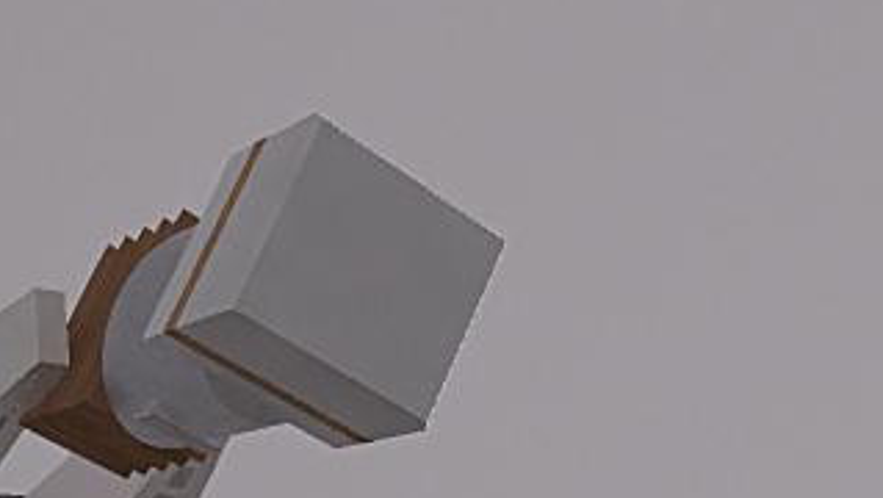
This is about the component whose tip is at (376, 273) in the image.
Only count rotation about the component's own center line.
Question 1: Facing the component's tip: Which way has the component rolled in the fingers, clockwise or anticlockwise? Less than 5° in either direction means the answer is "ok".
clockwise
